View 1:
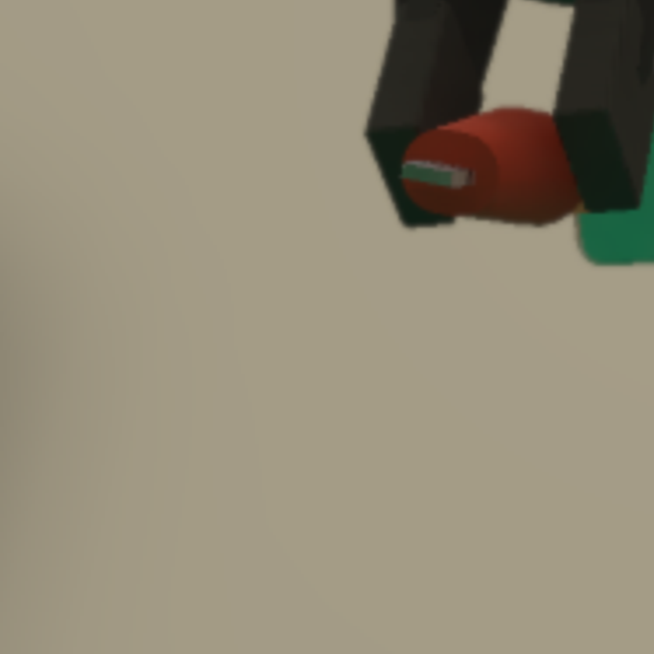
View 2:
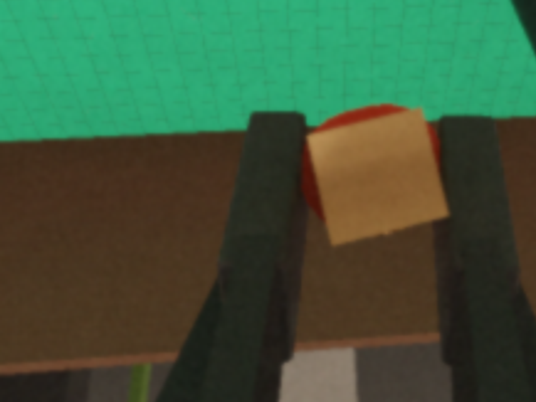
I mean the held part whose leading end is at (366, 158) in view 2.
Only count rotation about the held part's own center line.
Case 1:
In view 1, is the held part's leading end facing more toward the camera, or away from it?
Toward
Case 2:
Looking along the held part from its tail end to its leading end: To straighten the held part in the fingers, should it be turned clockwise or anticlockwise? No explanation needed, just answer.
Clockwise
